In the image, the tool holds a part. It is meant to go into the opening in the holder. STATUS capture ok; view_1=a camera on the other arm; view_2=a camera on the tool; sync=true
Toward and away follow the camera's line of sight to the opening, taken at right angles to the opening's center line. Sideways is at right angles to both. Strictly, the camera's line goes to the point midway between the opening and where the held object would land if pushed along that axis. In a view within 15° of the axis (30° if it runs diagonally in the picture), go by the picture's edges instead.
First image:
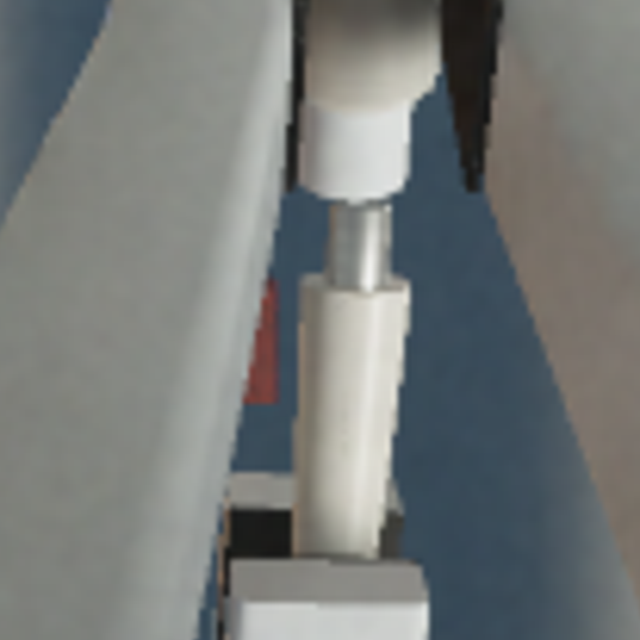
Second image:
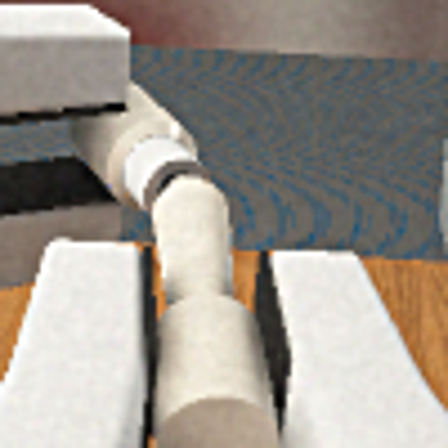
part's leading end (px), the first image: (361, 203)
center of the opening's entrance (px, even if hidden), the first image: (349, 173)
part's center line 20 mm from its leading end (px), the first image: (341, 470)
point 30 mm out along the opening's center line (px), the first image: (318, 511)
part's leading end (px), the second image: (187, 191)
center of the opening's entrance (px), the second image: (177, 192)
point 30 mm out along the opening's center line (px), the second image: (294, 316)
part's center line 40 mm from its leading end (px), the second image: (210, 385)
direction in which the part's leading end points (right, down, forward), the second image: [0.10, -0.30, 0.95]
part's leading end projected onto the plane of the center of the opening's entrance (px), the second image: (179, 183)
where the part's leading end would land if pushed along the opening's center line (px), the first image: (363, 173)

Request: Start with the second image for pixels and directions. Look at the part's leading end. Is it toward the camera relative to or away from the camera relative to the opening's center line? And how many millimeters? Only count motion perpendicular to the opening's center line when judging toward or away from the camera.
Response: toward, 0.7 mm

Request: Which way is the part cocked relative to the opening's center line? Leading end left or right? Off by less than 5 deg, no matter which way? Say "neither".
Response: right

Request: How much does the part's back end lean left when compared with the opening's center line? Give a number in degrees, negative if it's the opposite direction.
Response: 13.9

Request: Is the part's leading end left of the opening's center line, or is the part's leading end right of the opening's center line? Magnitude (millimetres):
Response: right, 0.8 mm

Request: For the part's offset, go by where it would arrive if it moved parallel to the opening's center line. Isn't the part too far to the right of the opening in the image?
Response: Yes

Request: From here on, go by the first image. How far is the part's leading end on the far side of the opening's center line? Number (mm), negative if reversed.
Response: 0.2
